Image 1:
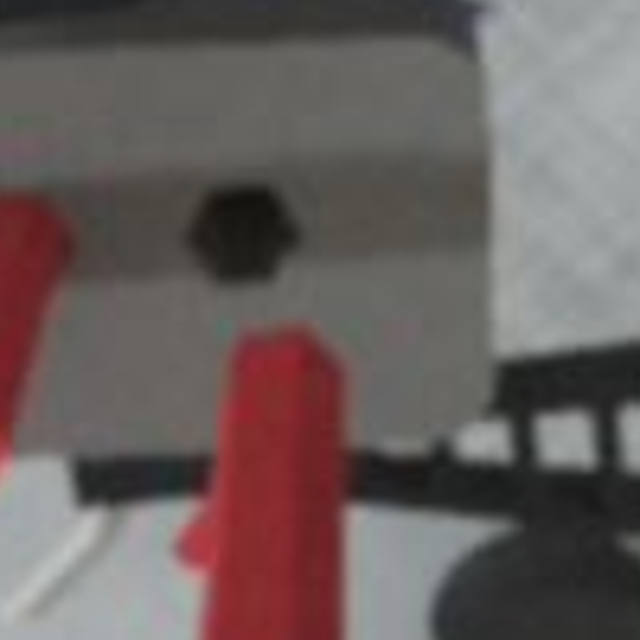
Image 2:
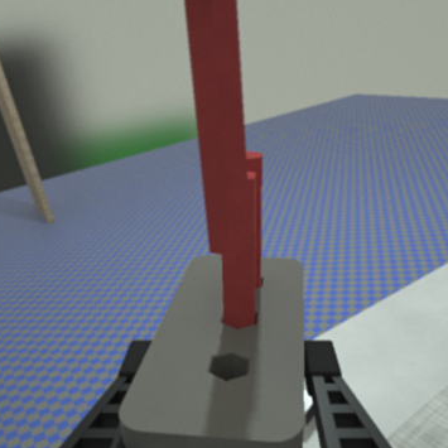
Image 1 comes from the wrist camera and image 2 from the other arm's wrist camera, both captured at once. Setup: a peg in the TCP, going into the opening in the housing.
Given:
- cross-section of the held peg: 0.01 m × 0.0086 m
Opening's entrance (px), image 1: (243, 237)
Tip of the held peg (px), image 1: (282, 377)
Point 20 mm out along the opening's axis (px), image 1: (235, 324)
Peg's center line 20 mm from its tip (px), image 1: (276, 510)
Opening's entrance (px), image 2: (229, 364)
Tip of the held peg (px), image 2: (230, 246)
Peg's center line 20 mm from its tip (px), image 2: (222, 150)
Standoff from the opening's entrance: 34 mm
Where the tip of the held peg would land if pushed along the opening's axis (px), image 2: (232, 376)
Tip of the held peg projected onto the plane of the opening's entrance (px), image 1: (289, 220)

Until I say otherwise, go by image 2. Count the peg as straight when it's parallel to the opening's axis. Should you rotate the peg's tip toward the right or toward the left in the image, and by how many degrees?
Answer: Toward the left, 3°

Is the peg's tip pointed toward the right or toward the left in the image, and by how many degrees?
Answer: Toward the right, 3°

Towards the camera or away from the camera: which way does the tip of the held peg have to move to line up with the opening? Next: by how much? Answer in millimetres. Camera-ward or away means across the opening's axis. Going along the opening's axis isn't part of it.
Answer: 4 mm away

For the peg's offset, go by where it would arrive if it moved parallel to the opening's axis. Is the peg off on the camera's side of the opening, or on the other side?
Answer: the camera's side

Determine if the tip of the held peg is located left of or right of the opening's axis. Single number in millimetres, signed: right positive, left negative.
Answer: 1

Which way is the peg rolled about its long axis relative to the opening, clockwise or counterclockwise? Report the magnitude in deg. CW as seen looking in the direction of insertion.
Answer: 11° counterclockwise

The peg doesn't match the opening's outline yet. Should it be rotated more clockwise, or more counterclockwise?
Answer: It should be rotated more clockwise.

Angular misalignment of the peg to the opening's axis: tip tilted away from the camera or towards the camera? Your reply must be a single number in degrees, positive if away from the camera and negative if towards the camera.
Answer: -1

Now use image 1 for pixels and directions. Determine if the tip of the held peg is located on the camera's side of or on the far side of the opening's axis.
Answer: Camera's side

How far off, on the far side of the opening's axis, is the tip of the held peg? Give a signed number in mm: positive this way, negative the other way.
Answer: -2
